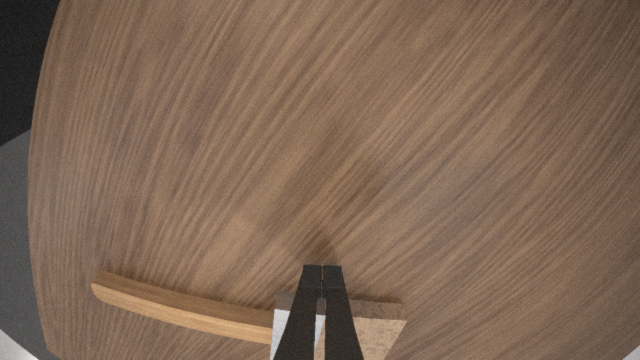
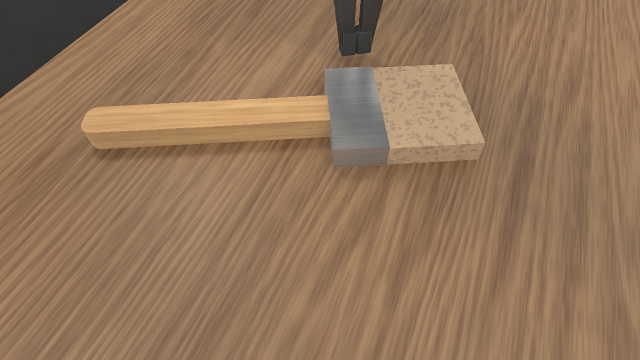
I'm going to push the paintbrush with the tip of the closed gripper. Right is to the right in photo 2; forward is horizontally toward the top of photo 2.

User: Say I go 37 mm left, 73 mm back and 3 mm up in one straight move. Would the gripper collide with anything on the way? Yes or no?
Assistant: Yes
